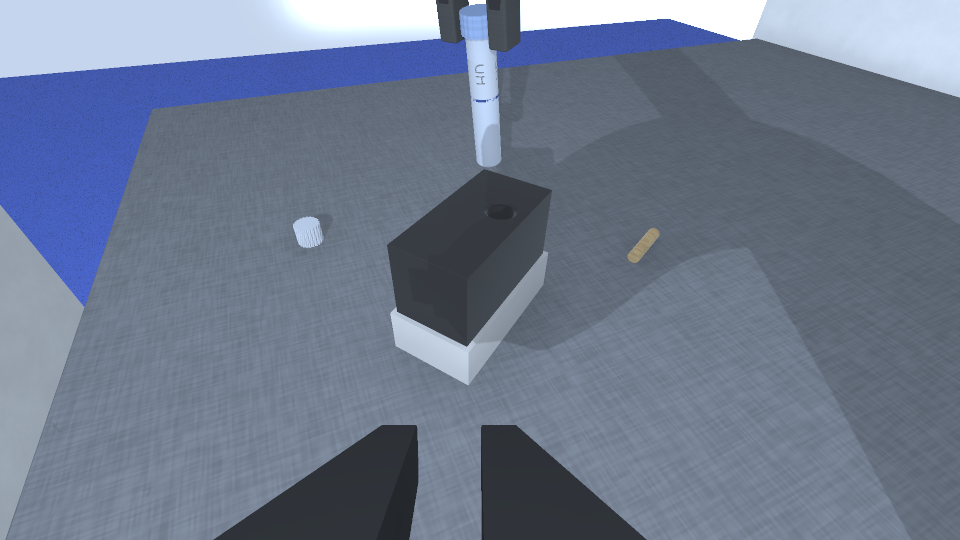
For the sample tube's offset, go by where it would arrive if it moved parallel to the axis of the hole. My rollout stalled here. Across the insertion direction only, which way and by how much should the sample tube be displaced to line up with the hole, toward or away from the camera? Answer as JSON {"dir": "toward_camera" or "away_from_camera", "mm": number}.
{"dir": "toward_camera", "mm": 13.5}

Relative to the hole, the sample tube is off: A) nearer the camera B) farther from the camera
B

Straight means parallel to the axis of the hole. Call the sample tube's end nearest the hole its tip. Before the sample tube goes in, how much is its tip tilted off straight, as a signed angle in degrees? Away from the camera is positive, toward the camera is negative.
+6.3°

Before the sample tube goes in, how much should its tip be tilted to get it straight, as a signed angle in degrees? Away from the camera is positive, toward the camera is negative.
-6.3°

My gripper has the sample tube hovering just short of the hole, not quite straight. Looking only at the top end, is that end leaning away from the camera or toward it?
Toward the camera.

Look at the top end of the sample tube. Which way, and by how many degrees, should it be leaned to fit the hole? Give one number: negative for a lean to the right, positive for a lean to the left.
-5.1°

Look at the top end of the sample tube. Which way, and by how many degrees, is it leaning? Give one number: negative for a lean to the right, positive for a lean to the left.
+5.1°

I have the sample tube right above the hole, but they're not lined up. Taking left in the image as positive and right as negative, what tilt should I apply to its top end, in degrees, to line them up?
-5.1°

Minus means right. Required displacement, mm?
-8.5 mm

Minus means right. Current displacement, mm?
8.5 mm

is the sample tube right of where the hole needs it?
no
